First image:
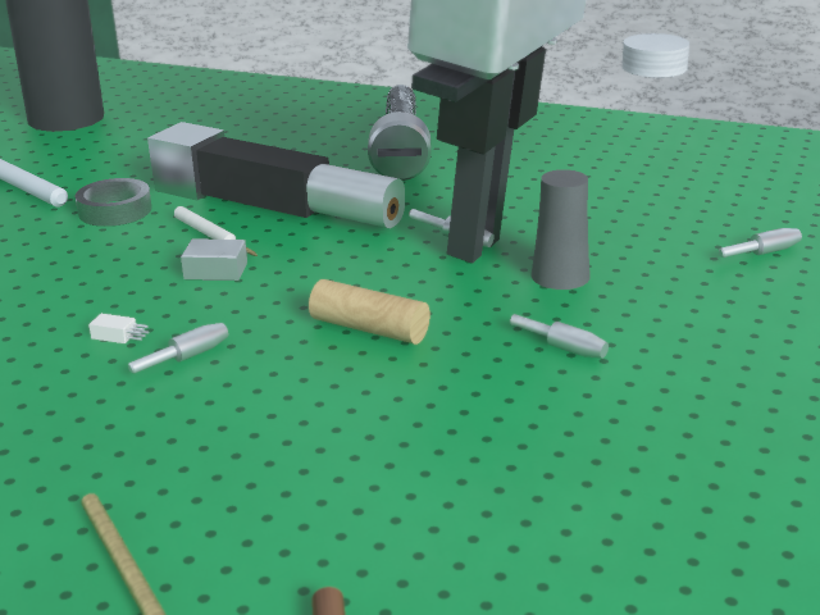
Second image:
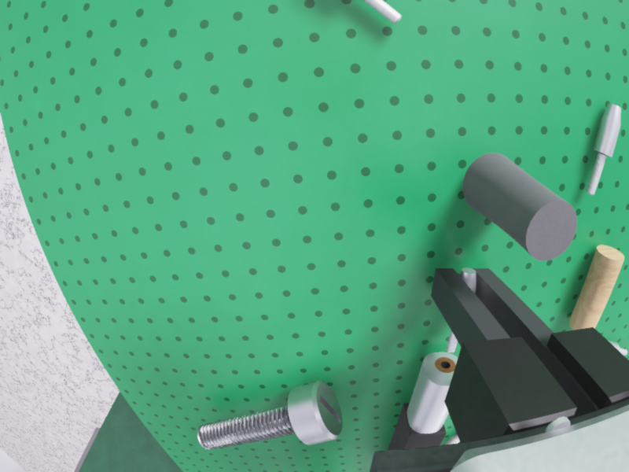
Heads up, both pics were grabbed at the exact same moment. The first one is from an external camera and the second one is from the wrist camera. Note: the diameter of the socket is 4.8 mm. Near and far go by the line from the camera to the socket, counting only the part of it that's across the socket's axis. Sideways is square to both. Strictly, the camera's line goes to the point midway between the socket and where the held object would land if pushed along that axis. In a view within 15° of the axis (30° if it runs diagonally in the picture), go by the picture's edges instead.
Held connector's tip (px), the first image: [410, 212]
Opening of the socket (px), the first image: [392, 208]
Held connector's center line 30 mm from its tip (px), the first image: [472, 234]
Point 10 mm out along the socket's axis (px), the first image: [412, 213]
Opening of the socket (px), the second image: [445, 364]
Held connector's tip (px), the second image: [450, 350]
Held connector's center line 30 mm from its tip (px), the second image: [464, 290]
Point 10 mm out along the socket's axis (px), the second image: [451, 349]
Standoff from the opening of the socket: 8.9 mm
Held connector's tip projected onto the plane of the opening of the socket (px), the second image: [445, 364]
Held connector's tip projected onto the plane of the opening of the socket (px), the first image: [392, 209]
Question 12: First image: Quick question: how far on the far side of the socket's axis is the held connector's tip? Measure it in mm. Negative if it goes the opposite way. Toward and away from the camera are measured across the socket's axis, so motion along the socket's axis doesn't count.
0.1
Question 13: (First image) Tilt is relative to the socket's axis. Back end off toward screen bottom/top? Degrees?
Toward screen bottom, 7°
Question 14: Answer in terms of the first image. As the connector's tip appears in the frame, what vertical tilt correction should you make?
Tip tilted down
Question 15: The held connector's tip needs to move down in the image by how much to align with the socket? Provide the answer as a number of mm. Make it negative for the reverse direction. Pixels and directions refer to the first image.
-0.1
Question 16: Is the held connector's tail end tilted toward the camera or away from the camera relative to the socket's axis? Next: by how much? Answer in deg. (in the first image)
Away, 3°
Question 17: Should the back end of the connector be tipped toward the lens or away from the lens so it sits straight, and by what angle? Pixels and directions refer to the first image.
Toward the lens, 3°
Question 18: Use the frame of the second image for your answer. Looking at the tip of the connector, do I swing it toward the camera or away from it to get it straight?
Away
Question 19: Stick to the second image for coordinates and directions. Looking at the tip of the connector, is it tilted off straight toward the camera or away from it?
Toward
